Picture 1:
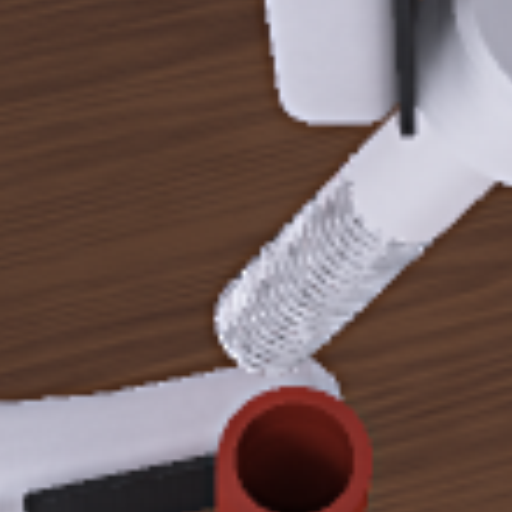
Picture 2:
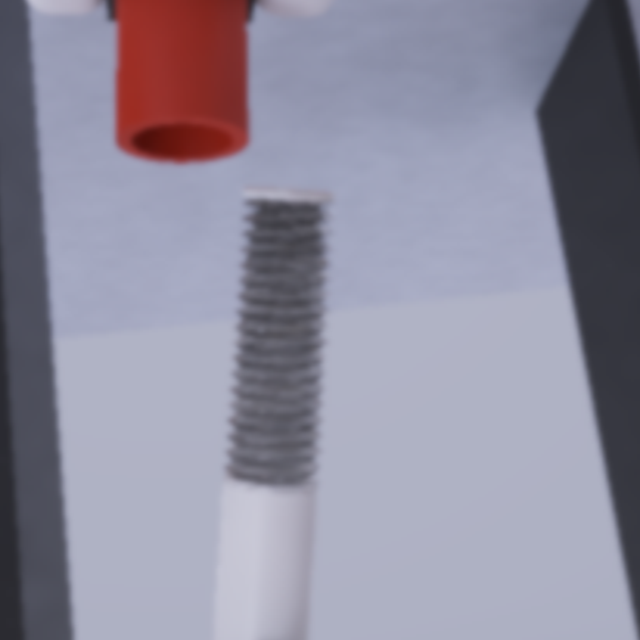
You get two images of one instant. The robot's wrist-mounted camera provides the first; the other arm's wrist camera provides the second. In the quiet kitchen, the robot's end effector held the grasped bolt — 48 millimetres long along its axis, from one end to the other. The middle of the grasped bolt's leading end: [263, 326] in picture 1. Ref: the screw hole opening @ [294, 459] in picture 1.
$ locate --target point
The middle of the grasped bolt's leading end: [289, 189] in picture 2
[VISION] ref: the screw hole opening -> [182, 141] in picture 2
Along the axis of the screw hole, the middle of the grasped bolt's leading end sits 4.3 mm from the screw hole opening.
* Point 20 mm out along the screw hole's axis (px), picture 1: [302, 356]
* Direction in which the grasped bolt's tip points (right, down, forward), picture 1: [-0.44, 0.48, 0.76]
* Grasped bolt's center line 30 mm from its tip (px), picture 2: [266, 557]
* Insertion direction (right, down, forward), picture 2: [0.00, -0.91, 0.42]
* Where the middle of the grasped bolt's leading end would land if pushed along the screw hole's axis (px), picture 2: [288, 140]
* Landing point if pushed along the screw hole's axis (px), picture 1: [262, 349]

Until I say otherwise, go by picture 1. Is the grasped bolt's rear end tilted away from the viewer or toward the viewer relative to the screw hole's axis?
Away

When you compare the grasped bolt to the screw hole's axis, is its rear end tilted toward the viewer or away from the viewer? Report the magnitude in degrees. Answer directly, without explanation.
Away, 3°

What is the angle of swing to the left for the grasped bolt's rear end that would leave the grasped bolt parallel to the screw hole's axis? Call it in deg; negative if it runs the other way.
22

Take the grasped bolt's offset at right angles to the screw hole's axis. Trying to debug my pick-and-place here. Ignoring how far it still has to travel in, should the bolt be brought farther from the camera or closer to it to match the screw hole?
Closer
